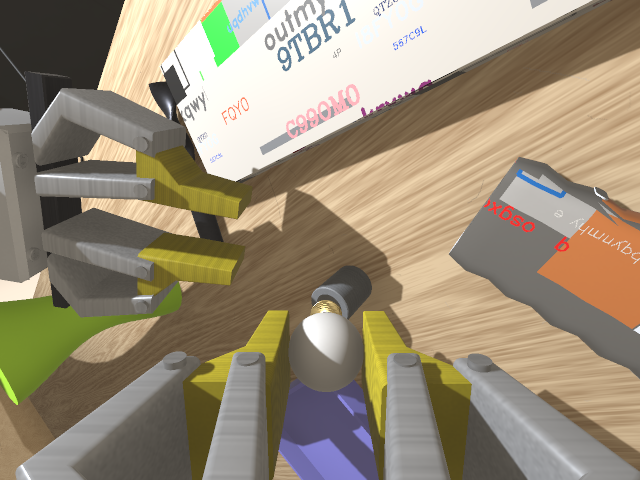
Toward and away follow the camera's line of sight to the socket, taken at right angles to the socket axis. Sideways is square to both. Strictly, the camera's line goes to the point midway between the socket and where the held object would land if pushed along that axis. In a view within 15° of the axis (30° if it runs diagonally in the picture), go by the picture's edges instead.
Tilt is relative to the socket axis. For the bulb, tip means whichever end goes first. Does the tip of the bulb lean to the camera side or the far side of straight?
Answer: It leans to the far side, by 30.4°.
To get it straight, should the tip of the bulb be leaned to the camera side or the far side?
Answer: Lean it 30.4° to the camera side.
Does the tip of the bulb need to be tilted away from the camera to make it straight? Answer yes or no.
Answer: no
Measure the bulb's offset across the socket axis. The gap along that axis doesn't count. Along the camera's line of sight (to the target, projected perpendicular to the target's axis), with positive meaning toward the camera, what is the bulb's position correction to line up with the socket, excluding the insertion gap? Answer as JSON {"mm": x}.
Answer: {"mm": -10.9}
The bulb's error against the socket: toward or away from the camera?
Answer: Toward
